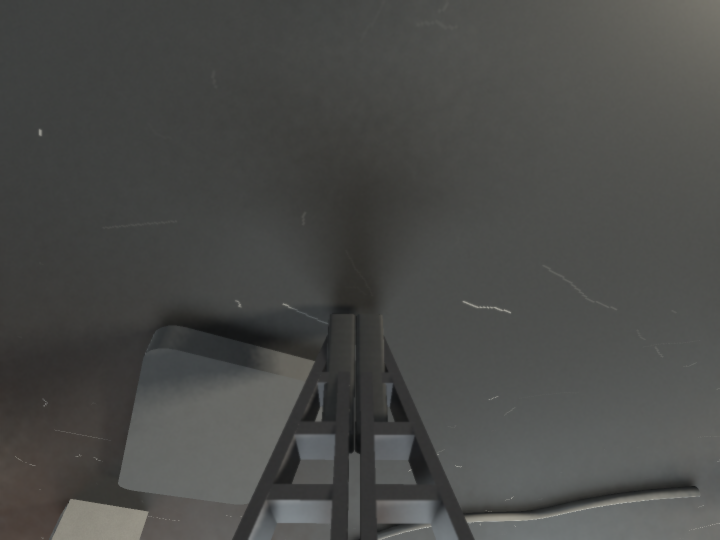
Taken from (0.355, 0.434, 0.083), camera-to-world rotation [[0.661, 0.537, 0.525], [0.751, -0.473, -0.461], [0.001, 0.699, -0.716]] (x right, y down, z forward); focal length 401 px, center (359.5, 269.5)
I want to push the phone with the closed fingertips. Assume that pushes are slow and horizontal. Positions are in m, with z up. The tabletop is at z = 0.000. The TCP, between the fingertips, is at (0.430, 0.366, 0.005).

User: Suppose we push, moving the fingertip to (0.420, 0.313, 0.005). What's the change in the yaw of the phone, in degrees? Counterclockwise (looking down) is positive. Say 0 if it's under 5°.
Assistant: 9

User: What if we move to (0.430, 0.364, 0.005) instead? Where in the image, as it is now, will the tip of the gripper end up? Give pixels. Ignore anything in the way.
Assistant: (351, 328)

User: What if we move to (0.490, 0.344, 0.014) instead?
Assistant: (414, 434)
